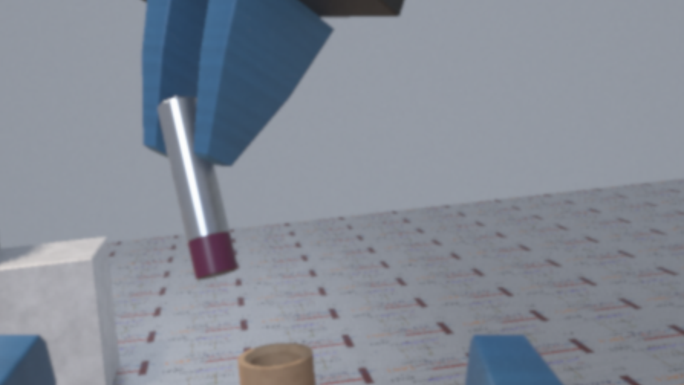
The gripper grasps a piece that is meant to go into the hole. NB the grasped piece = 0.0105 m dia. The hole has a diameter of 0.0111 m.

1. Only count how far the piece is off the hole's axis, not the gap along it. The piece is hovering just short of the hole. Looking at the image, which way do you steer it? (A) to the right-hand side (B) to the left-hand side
A
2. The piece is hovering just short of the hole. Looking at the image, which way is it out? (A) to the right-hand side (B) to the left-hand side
B
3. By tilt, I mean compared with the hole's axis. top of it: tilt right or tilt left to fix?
right
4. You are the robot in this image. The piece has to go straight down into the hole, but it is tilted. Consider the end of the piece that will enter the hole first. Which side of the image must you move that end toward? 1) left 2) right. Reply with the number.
1
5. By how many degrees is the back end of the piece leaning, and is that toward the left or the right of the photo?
8°, toward the left.
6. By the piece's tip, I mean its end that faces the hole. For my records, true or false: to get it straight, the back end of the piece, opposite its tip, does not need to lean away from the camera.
True
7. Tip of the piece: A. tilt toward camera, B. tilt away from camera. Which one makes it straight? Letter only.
B
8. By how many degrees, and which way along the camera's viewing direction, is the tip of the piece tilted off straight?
17° toward the camera
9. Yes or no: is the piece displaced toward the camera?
No
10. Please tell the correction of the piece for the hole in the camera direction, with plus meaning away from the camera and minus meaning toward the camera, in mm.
-23.7 mm
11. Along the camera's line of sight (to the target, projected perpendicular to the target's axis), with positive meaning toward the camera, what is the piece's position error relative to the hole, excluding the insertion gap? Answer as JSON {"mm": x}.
{"mm": -23.7}
